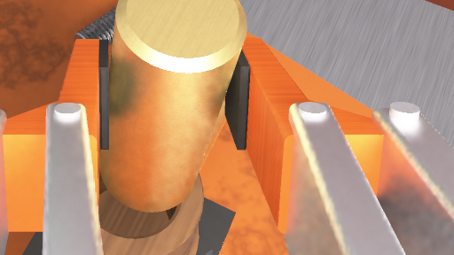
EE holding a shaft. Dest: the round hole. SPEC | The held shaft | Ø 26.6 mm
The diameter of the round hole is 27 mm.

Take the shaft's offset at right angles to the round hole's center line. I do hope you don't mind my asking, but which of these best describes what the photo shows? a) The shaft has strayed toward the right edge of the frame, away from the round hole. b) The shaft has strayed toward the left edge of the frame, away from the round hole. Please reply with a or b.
a
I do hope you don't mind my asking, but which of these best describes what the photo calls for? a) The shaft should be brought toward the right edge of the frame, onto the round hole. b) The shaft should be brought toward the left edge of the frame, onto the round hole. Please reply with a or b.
b
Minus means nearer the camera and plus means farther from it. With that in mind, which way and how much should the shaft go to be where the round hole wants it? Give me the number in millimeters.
-2 mm
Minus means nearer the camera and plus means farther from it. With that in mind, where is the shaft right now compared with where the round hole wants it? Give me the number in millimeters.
+2 mm
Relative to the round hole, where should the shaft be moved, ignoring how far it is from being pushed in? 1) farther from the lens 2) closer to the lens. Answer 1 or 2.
2
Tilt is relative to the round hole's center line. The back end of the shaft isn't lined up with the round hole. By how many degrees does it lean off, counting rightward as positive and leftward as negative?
+1.7°
